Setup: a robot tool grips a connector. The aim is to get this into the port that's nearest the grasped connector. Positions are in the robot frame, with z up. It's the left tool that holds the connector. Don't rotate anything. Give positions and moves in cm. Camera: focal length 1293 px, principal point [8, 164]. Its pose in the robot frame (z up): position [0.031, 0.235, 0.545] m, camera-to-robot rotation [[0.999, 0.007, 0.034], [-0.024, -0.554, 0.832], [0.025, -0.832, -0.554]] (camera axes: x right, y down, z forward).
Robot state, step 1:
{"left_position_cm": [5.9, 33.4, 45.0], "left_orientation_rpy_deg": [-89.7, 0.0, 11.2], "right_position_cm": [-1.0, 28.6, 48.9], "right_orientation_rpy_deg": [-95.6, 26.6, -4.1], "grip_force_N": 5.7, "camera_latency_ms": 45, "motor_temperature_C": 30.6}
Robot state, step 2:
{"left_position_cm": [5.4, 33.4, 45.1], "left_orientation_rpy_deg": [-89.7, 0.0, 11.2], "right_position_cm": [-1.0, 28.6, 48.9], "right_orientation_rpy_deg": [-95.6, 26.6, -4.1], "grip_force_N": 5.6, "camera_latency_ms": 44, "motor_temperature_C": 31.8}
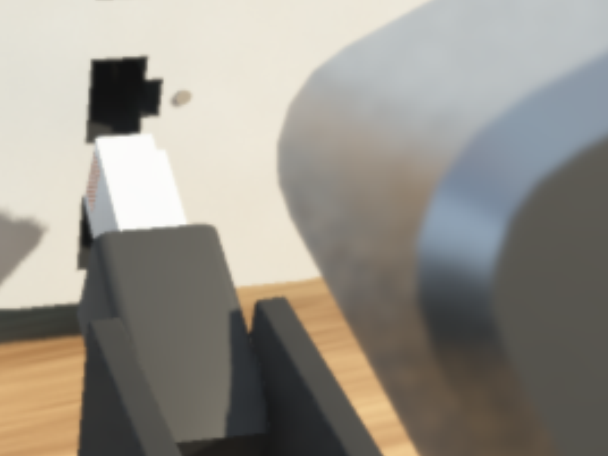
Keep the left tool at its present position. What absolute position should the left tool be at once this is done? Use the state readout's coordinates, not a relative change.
[5.4, 33.4, 45.1]
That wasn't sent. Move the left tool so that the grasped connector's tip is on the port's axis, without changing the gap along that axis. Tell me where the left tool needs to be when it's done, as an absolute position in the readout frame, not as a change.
[5.6, 33.4, 45.5]
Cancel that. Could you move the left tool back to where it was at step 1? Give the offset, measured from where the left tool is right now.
[0.5, 0.0, -0.1]
